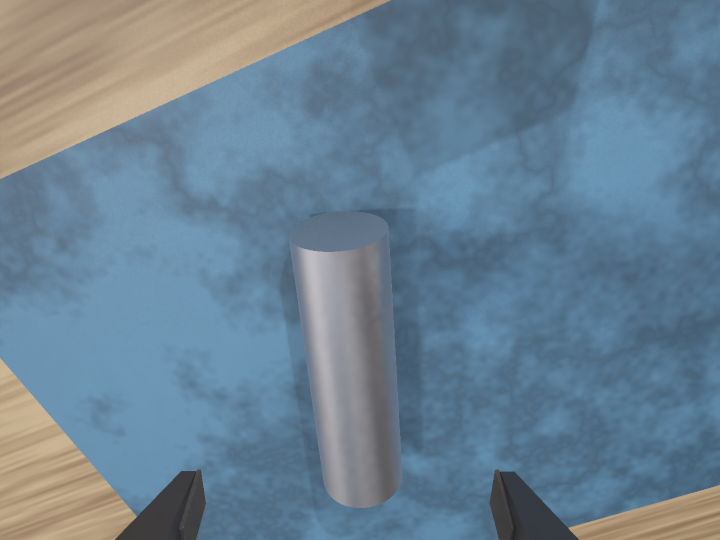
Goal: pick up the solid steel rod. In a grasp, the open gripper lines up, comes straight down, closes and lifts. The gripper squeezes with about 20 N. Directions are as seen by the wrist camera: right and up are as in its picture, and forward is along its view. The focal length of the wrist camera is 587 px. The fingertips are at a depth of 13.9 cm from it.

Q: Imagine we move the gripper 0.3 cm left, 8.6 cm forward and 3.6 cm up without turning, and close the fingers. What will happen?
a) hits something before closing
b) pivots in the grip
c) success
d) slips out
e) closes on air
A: d
